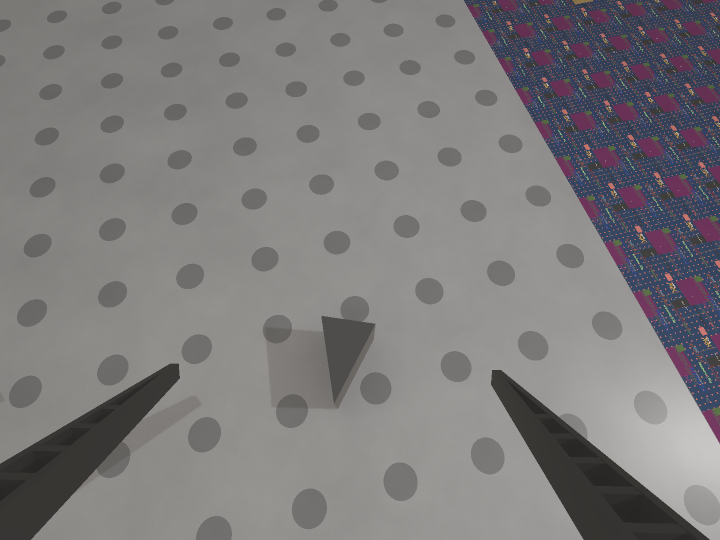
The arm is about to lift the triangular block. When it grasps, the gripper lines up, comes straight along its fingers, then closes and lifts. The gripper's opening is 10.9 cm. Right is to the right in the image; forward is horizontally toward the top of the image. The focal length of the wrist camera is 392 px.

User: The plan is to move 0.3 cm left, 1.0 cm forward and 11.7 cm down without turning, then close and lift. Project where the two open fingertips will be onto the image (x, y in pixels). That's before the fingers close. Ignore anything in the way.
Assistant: [256, 386] and [428, 389]

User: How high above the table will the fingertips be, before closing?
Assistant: 1.4 cm

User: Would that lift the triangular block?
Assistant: Yes.
